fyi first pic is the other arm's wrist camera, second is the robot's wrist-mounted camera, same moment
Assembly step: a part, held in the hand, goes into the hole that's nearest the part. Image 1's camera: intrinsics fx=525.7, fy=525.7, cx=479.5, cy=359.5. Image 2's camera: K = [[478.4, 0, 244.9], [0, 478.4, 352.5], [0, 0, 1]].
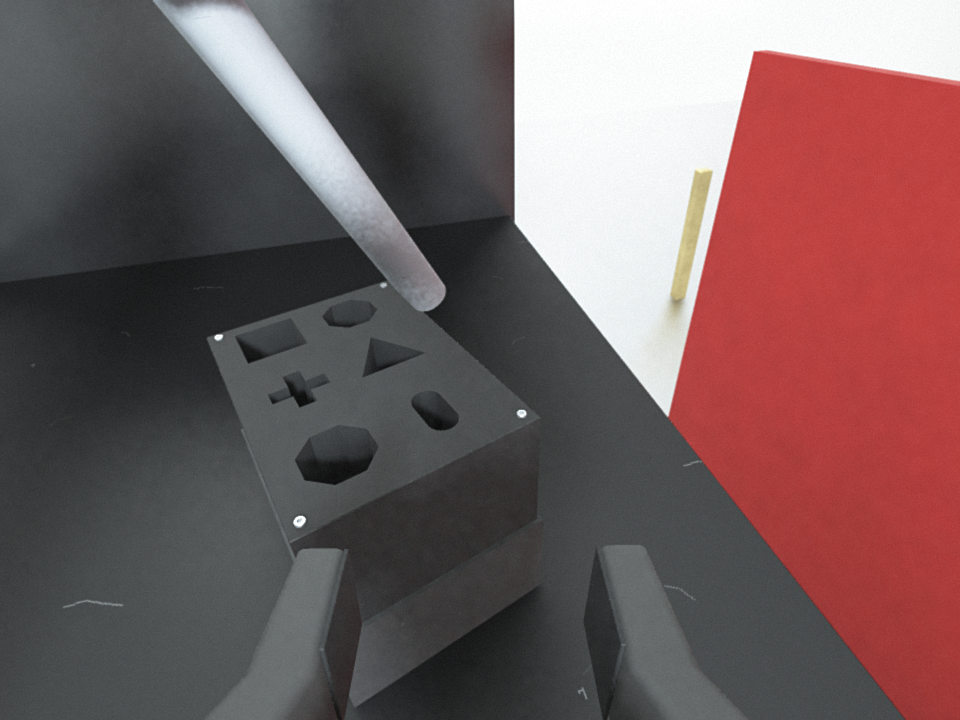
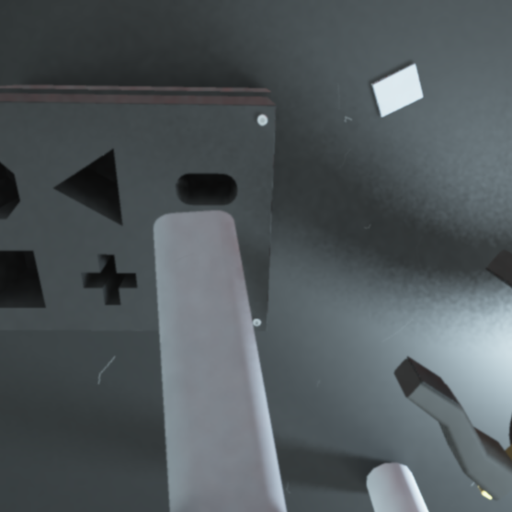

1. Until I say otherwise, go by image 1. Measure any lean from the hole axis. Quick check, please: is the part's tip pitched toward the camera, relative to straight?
No
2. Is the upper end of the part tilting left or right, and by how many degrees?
Left, 22 degrees
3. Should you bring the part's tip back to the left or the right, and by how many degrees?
The left, 22°
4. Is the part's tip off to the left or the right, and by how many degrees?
The right, 22°
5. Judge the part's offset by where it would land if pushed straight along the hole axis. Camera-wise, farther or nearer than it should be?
Farther
